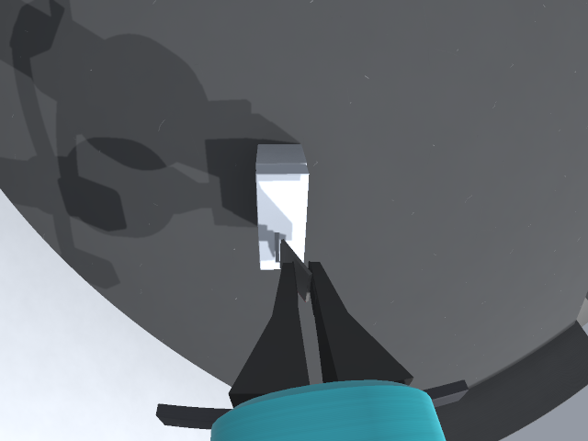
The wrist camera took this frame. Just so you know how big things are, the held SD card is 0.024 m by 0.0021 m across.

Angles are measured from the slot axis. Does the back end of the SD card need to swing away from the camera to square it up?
No

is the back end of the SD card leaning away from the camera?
yes

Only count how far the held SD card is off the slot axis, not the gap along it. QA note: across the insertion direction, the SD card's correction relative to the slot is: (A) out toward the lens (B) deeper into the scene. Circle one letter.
B

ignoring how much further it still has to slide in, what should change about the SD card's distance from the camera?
make it farther

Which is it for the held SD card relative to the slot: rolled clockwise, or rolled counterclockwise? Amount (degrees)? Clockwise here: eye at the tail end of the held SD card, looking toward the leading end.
0°

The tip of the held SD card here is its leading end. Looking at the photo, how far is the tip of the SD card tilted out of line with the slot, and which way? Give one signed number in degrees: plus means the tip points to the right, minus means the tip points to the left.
-26°

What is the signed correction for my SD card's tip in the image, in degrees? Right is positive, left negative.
26°

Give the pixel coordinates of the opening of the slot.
(277, 248)

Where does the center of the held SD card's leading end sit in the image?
(281, 253)

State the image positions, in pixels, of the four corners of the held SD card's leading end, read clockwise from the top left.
(280, 239), (283, 238), (282, 266), (279, 267)

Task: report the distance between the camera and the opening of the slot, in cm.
19.4 cm

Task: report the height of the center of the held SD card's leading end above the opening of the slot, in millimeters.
7.7 mm

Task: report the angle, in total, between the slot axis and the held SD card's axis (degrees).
26°
